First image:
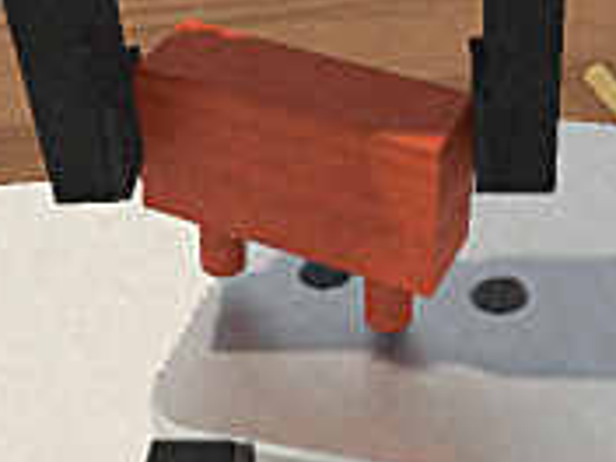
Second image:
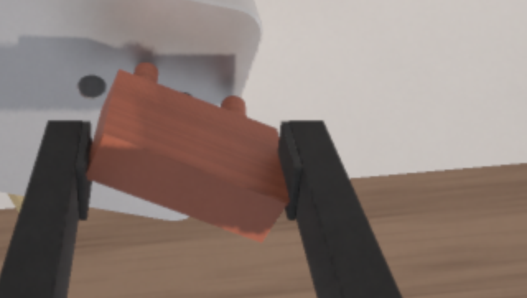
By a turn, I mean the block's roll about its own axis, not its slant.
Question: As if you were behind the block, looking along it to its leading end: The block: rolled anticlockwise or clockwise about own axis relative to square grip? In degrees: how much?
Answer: 21° clockwise

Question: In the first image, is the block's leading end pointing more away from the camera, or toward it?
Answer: Away

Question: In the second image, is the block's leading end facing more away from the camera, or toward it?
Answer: Away
